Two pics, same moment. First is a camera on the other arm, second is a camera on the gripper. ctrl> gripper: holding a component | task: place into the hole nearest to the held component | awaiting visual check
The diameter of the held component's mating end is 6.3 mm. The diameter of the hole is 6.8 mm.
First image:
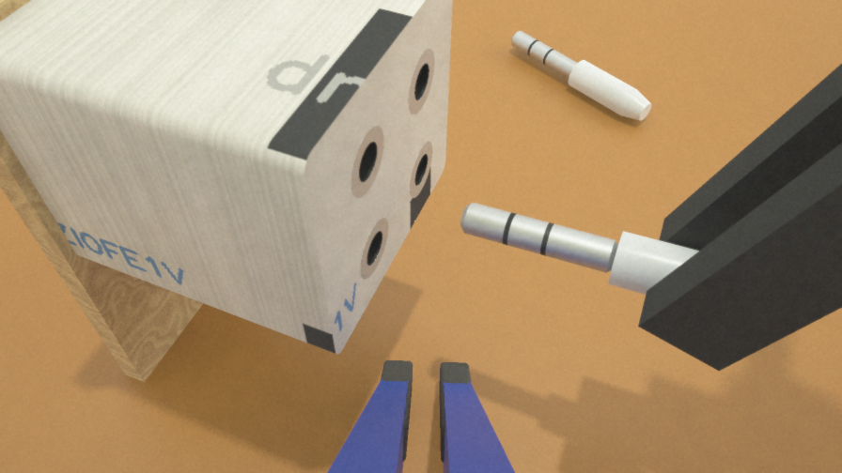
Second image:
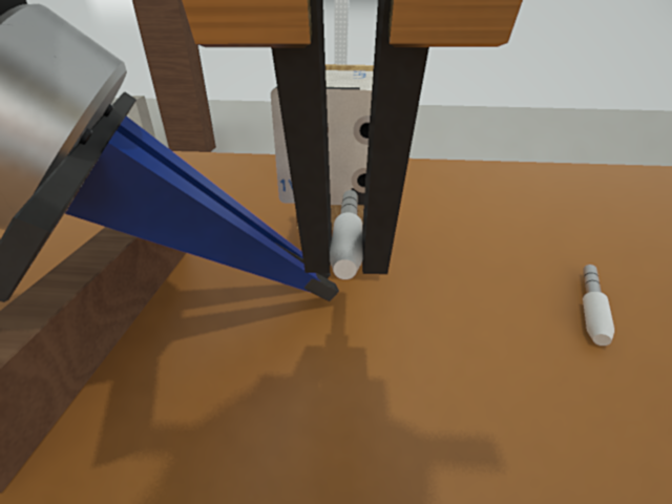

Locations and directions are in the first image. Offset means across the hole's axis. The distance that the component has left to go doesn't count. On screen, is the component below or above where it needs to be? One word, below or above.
below
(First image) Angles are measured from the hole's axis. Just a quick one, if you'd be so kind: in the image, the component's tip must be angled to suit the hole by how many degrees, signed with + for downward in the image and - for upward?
-2°
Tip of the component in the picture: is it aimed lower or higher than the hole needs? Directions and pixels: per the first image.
lower
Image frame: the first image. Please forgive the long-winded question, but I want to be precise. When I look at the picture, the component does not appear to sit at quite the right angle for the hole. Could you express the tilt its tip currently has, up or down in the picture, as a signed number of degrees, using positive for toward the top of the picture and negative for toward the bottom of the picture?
-2°
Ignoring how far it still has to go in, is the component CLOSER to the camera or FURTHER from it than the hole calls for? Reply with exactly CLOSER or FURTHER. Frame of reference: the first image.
CLOSER
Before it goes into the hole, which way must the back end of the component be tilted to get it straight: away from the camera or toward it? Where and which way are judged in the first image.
The back end must be tilted 4° away from the camera.
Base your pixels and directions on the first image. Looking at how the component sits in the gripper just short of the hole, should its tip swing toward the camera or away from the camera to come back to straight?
Its tip should swing 4° toward the camera.
